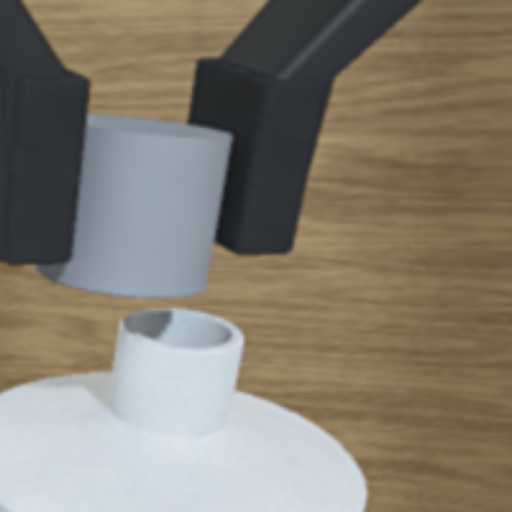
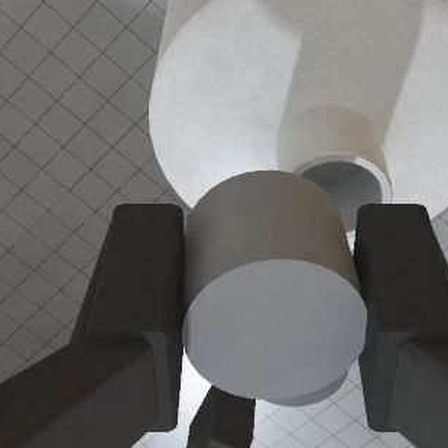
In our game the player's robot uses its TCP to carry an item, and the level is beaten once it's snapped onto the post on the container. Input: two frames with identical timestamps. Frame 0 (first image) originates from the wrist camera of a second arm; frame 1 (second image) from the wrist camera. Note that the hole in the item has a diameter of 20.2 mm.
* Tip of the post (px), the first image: (181, 328)
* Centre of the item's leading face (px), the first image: (120, 278)
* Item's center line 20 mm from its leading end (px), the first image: (141, 126)
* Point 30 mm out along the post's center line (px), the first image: (217, 114)
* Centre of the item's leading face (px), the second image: (264, 235)
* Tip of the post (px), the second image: (335, 199)
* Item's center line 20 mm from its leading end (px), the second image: (275, 332)
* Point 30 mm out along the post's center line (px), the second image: (358, 352)
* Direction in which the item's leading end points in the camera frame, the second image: [-0.05, -0.46, 0.89]
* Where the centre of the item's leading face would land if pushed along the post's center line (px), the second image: (263, 200)
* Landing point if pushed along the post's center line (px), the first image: (112, 334)
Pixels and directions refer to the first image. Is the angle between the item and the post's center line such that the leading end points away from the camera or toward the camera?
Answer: Toward
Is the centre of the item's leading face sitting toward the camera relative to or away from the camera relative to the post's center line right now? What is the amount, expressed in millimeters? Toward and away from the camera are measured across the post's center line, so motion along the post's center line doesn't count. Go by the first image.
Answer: Toward, 6 mm
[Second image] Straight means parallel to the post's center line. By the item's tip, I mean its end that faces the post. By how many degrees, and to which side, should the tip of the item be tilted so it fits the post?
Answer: 4° to the right
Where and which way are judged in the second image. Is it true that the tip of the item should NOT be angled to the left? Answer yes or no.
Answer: yes
